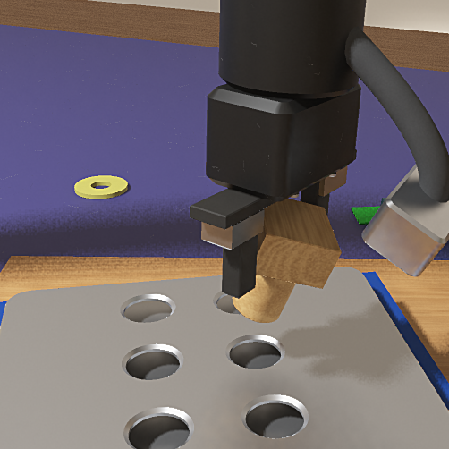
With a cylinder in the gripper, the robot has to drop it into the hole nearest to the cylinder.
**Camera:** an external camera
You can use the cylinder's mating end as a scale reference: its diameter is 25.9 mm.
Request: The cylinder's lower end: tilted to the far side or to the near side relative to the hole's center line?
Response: far side

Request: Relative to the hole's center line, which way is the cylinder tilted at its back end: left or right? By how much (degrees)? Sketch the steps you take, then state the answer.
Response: Lower end at (255, 307)
50 mm back along its center line: (292, 229)
If it were straight, that would be at (256, 217)
The difference has a component of 36.4 px right
At about 2.09 px/mm, that's 36.4 / 2.09 = 17.4 mm
Its back end leans asin(17.4 / 50) = 20° that way, so its lower end points left
Answer: right, 20°

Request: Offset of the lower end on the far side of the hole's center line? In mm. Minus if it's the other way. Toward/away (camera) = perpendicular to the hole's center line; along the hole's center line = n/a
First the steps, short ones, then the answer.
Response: Lower end at (255, 307), hole at (255, 351)
Gap along the axis ≈ 27.4 mm
Pushed straight in, it lands at (254, 352)
Its miss has a component of 1.5 px to the near side
Scale that way ≈ 1.1 px/mm
Offset = 1.5 / 1.1 = 1.4 mm
Answer: -1.4

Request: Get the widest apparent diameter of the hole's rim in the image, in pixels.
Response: 52 px

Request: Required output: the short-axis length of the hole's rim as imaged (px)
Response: 30 px

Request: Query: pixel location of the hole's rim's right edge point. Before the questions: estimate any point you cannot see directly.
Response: (281, 351)

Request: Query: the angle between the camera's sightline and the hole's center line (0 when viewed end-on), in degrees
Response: 56°

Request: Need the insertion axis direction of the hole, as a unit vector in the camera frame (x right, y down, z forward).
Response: [-0.03, 0.91, 0.40]

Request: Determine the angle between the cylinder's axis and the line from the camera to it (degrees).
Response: 55°

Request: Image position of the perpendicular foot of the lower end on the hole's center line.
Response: (255, 305)
